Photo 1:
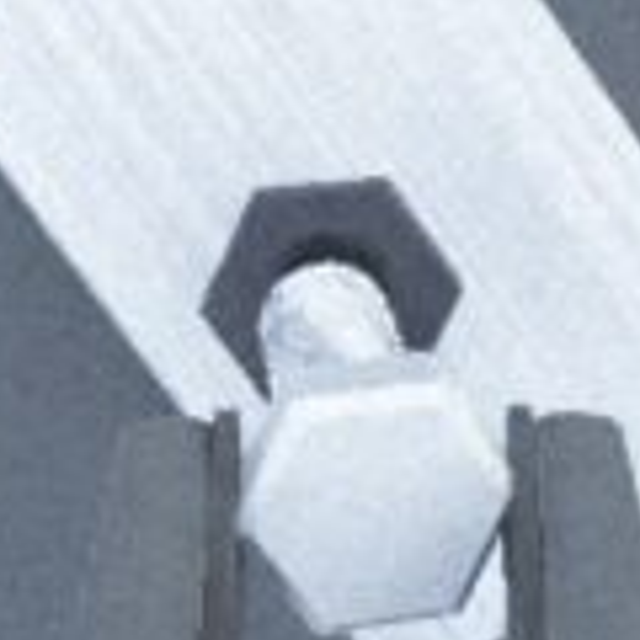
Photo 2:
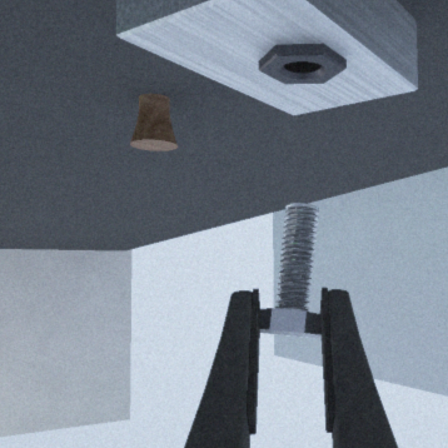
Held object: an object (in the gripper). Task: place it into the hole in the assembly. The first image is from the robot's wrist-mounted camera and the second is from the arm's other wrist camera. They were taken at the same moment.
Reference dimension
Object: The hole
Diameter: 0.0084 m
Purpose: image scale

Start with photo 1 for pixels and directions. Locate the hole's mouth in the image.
(331, 301)
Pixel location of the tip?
(324, 325)
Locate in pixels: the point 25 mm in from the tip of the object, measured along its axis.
(371, 484)
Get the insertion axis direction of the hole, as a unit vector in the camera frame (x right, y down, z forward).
[-0.06, -0.18, 0.98]
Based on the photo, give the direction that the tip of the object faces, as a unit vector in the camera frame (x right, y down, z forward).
[-0.17, -0.28, 0.94]
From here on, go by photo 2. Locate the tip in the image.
(302, 207)
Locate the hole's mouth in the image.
(302, 70)
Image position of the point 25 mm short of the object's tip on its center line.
(291, 317)
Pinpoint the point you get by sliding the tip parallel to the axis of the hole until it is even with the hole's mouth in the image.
(301, 79)
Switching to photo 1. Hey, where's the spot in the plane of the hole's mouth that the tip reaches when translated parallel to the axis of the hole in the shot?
(333, 233)
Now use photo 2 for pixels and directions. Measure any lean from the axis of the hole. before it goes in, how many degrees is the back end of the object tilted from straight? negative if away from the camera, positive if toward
+5.9°
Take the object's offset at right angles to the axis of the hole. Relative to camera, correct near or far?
Near
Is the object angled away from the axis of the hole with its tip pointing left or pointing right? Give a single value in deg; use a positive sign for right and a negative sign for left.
6.5
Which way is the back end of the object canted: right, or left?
It's canted left.
